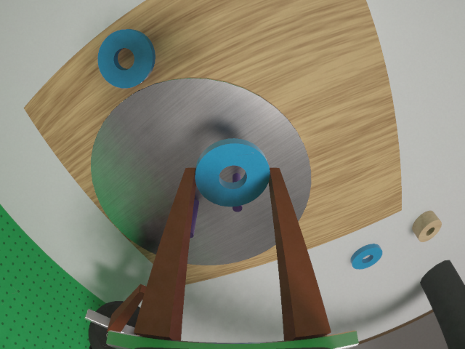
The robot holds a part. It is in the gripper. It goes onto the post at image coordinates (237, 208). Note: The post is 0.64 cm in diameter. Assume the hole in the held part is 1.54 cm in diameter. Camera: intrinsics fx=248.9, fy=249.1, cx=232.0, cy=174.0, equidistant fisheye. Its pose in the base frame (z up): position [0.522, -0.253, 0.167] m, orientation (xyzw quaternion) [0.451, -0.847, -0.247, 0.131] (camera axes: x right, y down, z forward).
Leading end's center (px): (231, 171)
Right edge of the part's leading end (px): (267, 169)
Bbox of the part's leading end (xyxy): [195, 138, 267, 199]
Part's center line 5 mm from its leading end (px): (232, 176)
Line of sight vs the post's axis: 40.3°
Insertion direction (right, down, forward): [0.00, -0.54, 0.84]
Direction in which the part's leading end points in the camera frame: [-0.09, -0.54, 0.84]
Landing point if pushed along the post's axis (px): (231, 166)

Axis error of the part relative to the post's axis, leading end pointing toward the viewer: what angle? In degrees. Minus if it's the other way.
0.1

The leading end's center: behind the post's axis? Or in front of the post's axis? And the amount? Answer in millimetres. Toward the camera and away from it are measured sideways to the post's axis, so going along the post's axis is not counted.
31.6 mm in front

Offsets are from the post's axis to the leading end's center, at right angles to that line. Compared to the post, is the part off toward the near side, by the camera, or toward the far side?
Toward the near side, 31.6 mm.

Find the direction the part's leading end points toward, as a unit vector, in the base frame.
[0.05, 0.07, -1.00]

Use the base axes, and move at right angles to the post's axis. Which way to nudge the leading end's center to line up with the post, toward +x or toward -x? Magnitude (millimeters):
28.1 mm -x

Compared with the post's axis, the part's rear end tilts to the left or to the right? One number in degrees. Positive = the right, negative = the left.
5.0

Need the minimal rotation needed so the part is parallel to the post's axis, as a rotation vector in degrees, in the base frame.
[-4, 3, 0]
